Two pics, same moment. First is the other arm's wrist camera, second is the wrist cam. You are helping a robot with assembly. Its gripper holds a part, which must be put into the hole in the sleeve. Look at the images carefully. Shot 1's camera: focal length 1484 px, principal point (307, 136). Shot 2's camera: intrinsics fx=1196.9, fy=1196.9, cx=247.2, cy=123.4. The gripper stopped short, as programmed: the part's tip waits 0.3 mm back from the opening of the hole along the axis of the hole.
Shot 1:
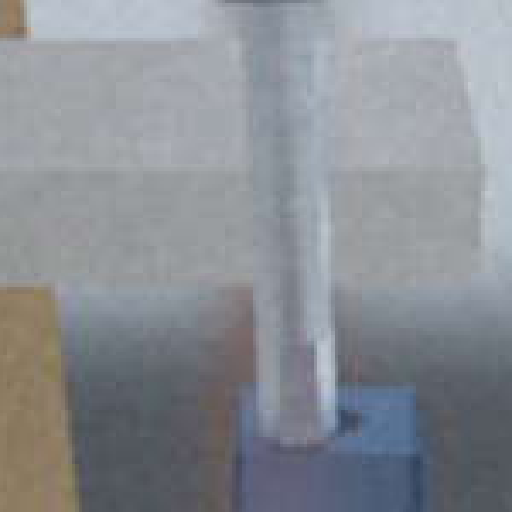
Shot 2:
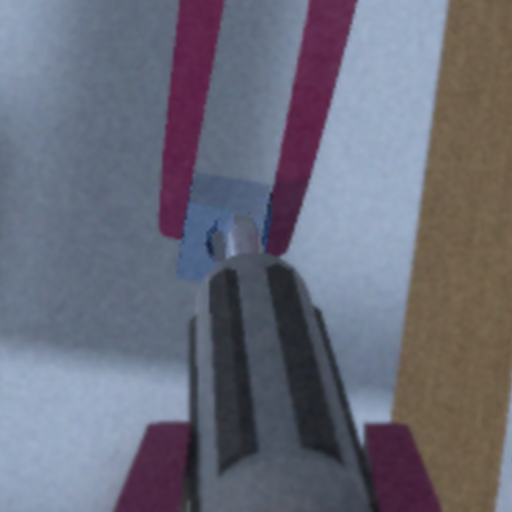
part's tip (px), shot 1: (298, 434)
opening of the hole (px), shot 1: (328, 418)
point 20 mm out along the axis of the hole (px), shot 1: (332, 209)
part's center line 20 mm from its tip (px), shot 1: (289, 221)
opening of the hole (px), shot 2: (223, 247)
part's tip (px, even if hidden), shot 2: (240, 227)
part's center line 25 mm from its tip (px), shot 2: (247, 270)
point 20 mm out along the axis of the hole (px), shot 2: (219, 285)
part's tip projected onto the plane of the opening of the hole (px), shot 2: (241, 227)
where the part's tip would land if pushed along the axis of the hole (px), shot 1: (298, 438)
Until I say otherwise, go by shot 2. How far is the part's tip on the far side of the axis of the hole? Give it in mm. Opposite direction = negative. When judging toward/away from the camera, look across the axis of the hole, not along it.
-4.4
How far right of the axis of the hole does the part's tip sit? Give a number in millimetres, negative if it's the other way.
3.1
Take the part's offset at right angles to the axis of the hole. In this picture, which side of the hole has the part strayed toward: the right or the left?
It has strayed toward the right.
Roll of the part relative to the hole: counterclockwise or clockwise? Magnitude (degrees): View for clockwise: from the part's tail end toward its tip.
counterclockwise, 6°
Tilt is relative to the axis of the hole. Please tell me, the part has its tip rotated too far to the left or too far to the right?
Too far to the left.
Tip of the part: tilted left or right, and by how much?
Left by 3°
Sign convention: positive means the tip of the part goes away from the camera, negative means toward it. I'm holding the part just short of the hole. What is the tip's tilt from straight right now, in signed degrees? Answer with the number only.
2
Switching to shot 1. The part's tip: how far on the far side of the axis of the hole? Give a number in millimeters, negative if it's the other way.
-4.7
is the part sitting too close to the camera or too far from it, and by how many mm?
too close to the camera, 4.7 mm
